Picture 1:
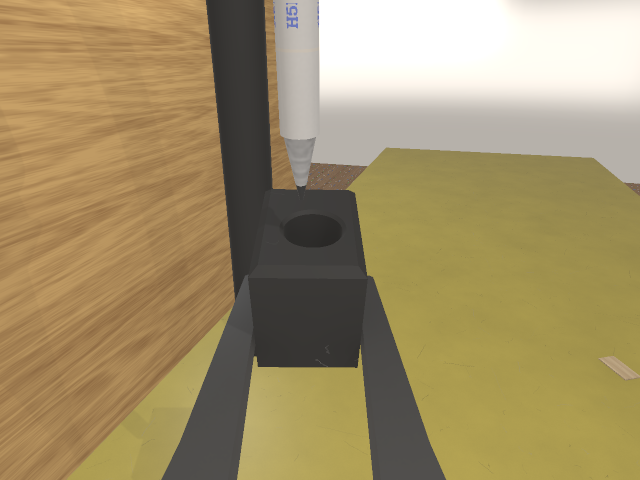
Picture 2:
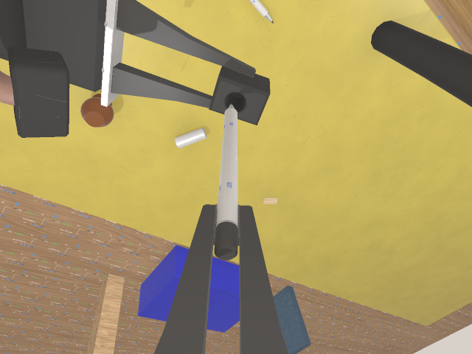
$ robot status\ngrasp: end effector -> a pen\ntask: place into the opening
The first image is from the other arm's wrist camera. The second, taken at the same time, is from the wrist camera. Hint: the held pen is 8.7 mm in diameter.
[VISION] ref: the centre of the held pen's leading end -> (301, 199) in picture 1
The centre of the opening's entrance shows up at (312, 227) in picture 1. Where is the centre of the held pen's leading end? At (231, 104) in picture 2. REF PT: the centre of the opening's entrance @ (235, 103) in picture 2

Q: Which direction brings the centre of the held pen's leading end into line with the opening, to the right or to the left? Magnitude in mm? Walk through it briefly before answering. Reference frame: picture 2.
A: Leading end at (231, 104), opening at (235, 103)
Gap along the axis ≈ 10.1 mm
Pushed straight in, it lands at (232, 98)
Its miss has a component of 3.5 px to the left
Scale that way ≈ 1.35 px/mm
Offset = 3.5 / 1.35 = 2.6 mm
Answer: right, 2.6 mm
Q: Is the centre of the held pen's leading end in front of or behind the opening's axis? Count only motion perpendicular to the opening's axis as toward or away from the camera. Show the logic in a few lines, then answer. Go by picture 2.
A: Picture 2: leading end at (231, 104), opening at (235, 103)
Picture 1: leading end at (301, 199), opening at (312, 227)
Let g be the gap along the axis, d the offset away from picture 2's camera, and s the offset to the right in picture 2
s ≈ -2.6 mm
In picture 2 it looks 1.1 mm out along the axis: 0.4 g + 0.92 d + 0.01 s = 1.1
In picture 1 it looks 6.7 mm out along the axis: 0.82 g + 0.07 d + 0.56 s = 6.7
Solving: g = 10.2 mm, d = -3.2 mm
Answer: in front
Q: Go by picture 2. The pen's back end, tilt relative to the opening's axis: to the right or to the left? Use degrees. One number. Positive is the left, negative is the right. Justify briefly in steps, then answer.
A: Leading end at (231, 104)
50 mm back along its center line: (230, 139)
If it were straight, that would be at (224, 138)
The difference has a component of 5.9 px to the right
At about 1.73 px/mm, that's 5.9 / 1.73 = 3.4 mm
Its back end leans asin(3.4 / 50) = 4° that way, so its leading end points to the left
Answer: -4
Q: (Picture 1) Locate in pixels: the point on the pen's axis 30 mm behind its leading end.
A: (298, 65)
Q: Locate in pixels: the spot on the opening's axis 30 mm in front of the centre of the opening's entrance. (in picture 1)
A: (314, 113)
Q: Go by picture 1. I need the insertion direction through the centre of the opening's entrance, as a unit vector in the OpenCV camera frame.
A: [-0.02, 0.81, 0.59]
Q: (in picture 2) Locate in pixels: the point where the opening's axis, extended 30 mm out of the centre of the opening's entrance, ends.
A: (231, 121)
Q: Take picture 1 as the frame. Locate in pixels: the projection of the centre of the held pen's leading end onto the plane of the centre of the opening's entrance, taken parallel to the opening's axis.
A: (301, 233)
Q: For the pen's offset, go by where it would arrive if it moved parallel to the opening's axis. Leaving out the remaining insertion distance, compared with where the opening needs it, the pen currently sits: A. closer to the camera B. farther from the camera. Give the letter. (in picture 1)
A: A
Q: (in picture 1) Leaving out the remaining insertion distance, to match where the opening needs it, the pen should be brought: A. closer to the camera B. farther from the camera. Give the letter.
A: B
